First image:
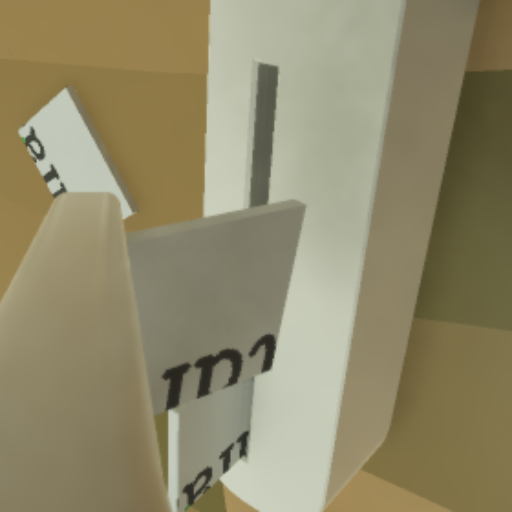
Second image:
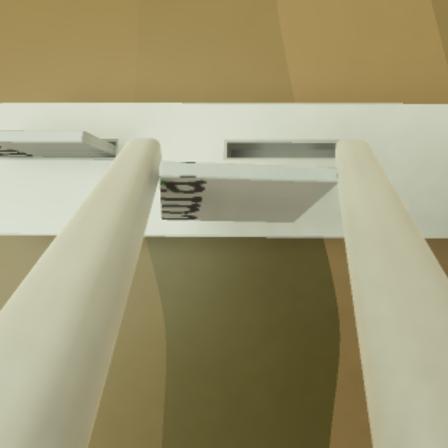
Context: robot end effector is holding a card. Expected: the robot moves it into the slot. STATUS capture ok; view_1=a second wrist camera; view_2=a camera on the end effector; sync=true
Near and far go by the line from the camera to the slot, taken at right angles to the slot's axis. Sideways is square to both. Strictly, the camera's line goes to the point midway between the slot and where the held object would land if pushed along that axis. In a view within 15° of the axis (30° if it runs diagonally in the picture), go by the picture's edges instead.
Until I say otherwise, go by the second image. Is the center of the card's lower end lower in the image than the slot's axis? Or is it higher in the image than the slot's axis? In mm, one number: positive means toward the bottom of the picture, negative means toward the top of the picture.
13.7
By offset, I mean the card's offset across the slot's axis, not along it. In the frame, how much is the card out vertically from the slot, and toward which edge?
13.7 mm, toward the bottom edge
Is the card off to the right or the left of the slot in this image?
The left
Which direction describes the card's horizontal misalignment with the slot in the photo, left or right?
Left
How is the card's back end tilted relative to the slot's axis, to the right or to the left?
Right
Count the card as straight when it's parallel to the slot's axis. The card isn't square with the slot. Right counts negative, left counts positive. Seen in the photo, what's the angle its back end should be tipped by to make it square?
10°
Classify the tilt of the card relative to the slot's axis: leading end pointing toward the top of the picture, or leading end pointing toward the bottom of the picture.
Down
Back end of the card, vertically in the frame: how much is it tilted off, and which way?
10°, up
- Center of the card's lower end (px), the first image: x=283, y=287
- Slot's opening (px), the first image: x=260, y=151
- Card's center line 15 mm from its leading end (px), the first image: x=198, y=313
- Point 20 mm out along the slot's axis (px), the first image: x=170, y=199
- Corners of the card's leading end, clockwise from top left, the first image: x=294, y=198, x=307, y=204, x=272, y=369, x=261, y=361
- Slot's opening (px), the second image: x=286, y=150
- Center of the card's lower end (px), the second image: x=228, y=215
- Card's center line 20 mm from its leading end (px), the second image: x=241, y=191
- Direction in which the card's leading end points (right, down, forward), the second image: [-0.15, 0.36, 0.92]
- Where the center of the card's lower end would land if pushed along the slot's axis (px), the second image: x=233, y=216
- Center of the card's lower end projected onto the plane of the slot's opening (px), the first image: x=336, y=247
